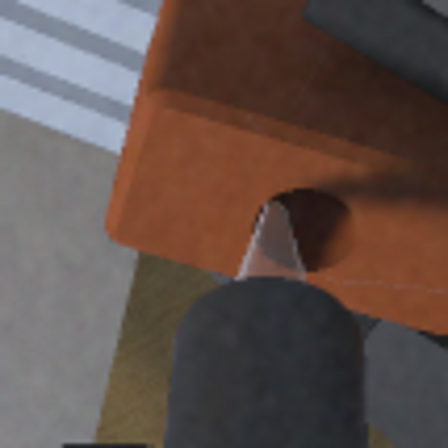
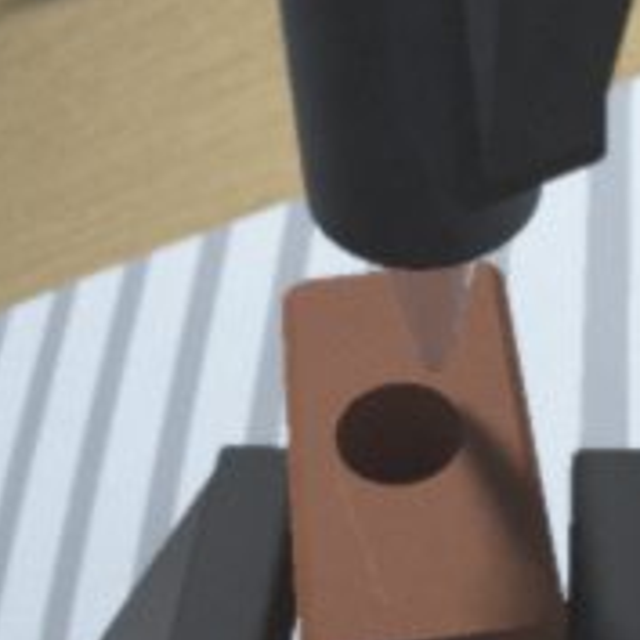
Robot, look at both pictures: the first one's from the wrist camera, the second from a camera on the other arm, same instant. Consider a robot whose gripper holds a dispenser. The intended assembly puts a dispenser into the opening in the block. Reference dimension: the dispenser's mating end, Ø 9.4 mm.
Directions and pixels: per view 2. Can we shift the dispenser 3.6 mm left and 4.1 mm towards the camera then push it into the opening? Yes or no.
No. Swing the dispenser's back end 2° away from the camera, pivoting on its tip. Then make that move, and slide it straight in.
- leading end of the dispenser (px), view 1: (274, 208)
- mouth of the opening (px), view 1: (305, 230)
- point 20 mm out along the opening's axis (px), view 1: (294, 367)
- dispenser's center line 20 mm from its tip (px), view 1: (269, 346)
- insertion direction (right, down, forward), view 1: [-0.02, -0.63, 0.78]
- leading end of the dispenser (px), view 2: (436, 365)
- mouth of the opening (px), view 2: (399, 432)
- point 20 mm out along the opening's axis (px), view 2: (374, 256)
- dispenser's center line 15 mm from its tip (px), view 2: (427, 236)
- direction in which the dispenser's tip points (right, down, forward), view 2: [-0.05, 0.64, 0.77]
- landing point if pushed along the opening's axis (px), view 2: (438, 387)
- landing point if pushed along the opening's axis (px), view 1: (276, 191)
